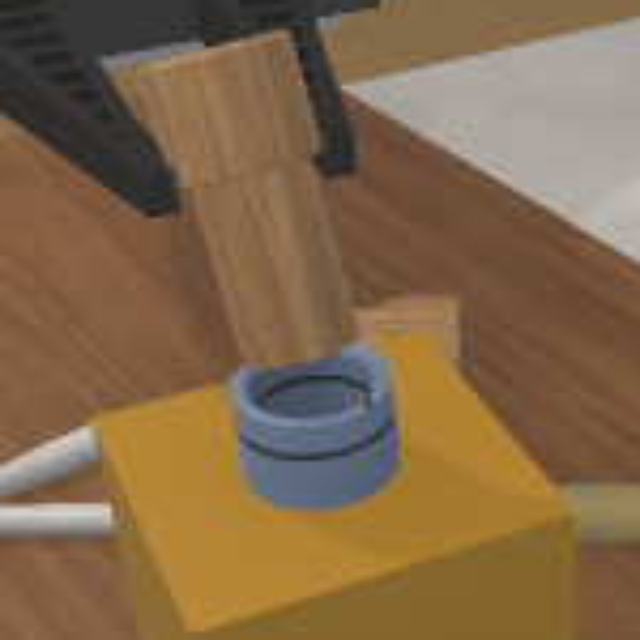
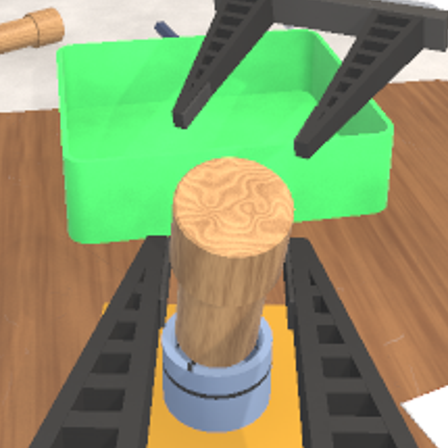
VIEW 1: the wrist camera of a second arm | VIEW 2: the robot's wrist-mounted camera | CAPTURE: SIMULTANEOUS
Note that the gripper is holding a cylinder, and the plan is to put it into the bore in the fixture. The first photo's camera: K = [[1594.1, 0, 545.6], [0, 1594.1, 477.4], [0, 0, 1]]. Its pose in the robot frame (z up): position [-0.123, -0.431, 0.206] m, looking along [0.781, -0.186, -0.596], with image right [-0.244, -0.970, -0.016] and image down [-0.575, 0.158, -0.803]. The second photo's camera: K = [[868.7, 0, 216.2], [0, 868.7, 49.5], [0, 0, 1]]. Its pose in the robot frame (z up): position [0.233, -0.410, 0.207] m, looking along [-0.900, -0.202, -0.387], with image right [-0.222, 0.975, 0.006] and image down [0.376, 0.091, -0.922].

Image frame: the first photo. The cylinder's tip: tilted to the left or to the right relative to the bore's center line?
right
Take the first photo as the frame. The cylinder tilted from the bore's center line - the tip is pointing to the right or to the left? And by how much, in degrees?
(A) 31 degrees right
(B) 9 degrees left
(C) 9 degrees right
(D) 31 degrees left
C
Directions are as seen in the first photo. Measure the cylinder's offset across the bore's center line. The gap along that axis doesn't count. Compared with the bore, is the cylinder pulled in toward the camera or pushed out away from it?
Pushed out
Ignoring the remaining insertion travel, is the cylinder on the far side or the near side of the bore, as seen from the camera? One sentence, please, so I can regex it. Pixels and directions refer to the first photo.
It is on the far side.
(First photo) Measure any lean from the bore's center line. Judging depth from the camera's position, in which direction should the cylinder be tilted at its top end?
Toward the camera's position
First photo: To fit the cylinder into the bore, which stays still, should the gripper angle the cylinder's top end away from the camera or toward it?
Angle the top end 19 degrees toward the camera.
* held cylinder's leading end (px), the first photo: (303, 349)
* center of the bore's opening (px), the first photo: (311, 380)
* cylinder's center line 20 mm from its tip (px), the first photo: (265, 221)
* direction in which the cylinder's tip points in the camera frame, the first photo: [0.23, 0.92, 0.32]
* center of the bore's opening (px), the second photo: (217, 336)
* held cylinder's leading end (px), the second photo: (216, 328)
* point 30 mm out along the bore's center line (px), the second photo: (217, 221)
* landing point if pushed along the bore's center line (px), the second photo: (216, 343)
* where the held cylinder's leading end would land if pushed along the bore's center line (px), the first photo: (306, 372)
